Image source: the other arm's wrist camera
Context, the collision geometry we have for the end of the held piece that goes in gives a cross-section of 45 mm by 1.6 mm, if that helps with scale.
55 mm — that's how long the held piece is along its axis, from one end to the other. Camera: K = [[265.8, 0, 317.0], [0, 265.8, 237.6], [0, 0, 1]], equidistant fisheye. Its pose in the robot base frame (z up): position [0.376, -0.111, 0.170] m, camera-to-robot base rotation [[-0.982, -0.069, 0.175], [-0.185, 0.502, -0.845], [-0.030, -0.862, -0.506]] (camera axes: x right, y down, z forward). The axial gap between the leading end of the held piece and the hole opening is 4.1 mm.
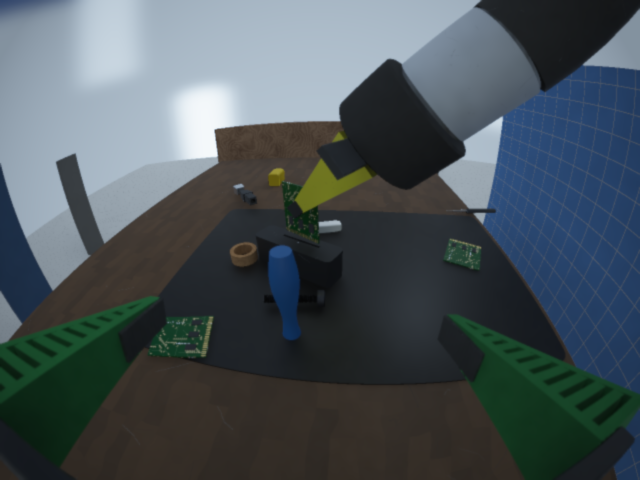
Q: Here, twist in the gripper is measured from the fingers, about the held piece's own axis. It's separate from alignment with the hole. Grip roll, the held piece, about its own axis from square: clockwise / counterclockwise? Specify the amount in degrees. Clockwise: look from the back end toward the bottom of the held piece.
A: clockwise, 6.5°

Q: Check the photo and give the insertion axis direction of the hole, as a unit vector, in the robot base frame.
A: [0.00, 0.00, -1.00]

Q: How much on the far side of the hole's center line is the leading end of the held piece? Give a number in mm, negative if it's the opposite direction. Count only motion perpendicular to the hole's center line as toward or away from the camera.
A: +1.7

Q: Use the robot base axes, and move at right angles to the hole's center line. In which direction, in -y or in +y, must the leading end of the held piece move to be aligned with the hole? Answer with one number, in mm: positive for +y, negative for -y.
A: +2.1

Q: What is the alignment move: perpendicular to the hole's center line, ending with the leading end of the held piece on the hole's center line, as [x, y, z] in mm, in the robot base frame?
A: [1.3, 2.1, 0.0]

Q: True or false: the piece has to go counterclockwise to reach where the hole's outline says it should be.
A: True.

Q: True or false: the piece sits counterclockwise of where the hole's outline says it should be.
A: False.

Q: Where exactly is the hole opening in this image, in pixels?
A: x=300, y=240

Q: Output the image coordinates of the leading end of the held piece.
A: x=302, y=236

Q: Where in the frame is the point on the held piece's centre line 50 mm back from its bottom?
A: x=298, y=190

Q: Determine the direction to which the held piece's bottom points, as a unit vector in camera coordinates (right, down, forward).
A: [0.04, 0.85, 0.52]

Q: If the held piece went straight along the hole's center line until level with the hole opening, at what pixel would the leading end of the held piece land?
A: x=302, y=239
